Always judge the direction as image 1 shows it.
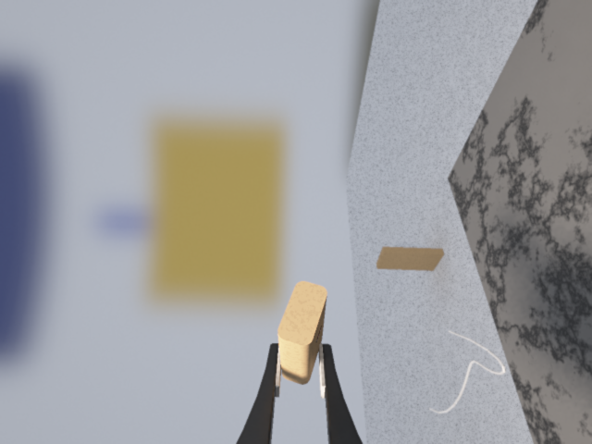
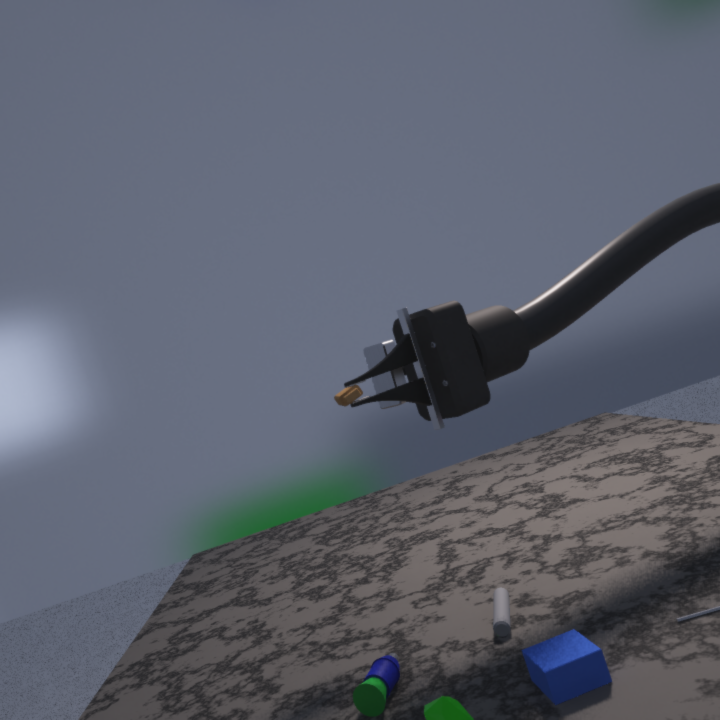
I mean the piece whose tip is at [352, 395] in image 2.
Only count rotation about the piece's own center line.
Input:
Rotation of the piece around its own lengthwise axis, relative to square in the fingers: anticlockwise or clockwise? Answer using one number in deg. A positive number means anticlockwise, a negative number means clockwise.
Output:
-18
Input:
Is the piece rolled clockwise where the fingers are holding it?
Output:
yes
